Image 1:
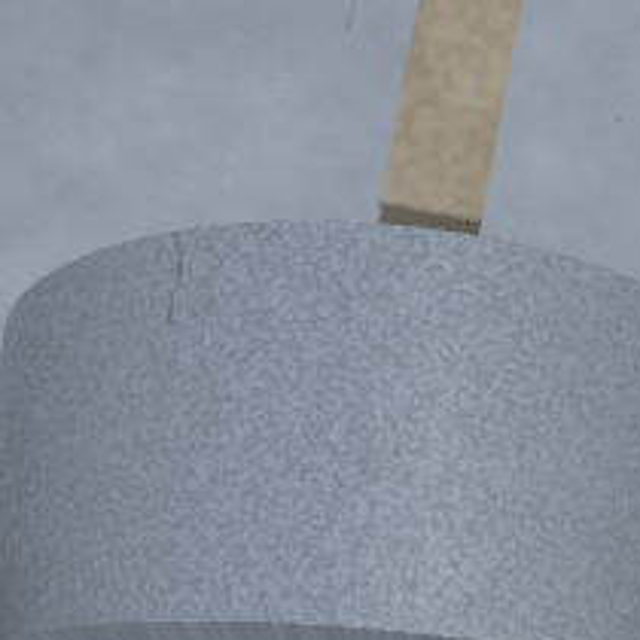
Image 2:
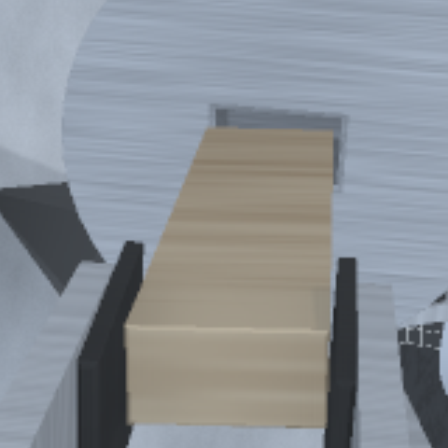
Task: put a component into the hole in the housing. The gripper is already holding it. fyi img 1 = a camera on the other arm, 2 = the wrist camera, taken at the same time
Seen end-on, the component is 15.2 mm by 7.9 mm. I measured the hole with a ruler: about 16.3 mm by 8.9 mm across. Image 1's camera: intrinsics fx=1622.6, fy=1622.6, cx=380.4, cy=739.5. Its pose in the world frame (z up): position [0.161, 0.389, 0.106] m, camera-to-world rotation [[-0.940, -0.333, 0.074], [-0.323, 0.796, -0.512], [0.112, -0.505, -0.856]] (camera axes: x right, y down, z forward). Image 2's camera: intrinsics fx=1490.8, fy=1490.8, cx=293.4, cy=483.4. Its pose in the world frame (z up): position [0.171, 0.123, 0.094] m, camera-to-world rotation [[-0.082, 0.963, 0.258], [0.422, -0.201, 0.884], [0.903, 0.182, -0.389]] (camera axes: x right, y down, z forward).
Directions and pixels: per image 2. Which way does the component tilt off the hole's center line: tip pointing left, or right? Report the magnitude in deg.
0°
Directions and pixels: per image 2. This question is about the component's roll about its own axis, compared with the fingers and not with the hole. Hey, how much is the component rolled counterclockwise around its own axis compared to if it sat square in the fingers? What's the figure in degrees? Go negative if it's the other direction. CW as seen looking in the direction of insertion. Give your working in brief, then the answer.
Across its tip, its midline runs from (207, 159) to (332, 162)
Square in the fingers, that would run from (207, 156) to (332, 165)
So it's rolled about 3° counterclockwise
=> 3
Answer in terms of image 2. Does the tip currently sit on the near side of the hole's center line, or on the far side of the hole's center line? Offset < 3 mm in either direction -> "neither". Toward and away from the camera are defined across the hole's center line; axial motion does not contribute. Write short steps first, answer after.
Image 2: tip at (269, 161), hole at (276, 149)
Image 1: tip at (424, 253), hole at (381, 399)
Let g be the gap along the axis, d the offset away from image 2's camera, and s the offset to the right in image 2
s ≈ -0.5 mm
In image 2 it looks 1.6 mm out along the axis: 0.31 g + 0.95 d = 1.6
In image 1 it looks 11.7 mm out along the axis: 0.94 g - 0.07 d + 0.35 s = 11.7
Solving: g = 12.5 mm, d = -2.4 mm
=> neither
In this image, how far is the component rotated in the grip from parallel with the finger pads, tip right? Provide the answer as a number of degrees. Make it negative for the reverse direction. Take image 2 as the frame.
0
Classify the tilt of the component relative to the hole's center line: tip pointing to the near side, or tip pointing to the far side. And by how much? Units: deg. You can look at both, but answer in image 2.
Far side, 6°
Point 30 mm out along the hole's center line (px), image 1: (409, 51)
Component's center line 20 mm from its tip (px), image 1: (467, 25)
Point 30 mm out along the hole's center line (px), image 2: (258, 232)
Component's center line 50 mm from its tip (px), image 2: (246, 280)
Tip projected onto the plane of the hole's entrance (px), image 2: (276, 130)
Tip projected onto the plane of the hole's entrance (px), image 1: (413, 401)
